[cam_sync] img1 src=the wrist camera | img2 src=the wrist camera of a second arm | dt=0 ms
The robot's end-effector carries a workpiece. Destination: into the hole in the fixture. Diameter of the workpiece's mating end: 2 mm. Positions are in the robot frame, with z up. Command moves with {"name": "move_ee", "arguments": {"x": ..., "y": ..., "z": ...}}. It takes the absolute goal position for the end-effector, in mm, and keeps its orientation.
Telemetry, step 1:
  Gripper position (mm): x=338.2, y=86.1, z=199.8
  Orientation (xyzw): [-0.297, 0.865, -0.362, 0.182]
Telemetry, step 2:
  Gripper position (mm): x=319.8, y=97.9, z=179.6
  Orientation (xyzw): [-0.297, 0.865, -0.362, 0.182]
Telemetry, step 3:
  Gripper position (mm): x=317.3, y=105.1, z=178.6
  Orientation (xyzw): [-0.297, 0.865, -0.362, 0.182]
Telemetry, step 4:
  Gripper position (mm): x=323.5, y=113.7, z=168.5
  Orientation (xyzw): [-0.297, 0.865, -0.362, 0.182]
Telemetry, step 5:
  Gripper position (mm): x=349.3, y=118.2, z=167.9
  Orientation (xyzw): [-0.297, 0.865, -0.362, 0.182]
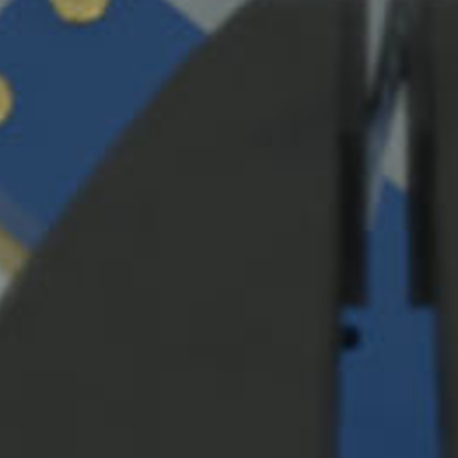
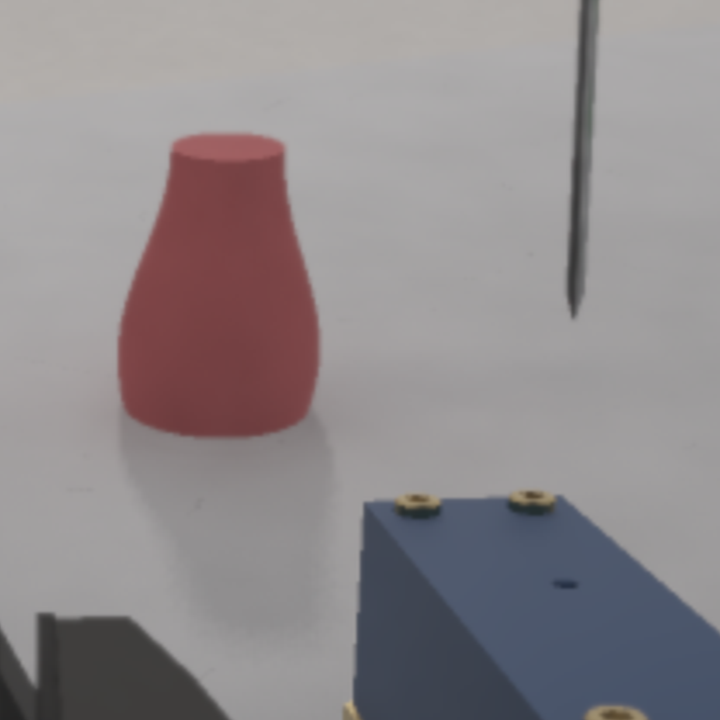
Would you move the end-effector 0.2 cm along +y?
{"name": "move_ee", "arguments": {"x": 349.3, "y": 120.2, "z": 167.9}}

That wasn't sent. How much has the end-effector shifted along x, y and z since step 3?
x=32.0, y=13.1, z=-10.7
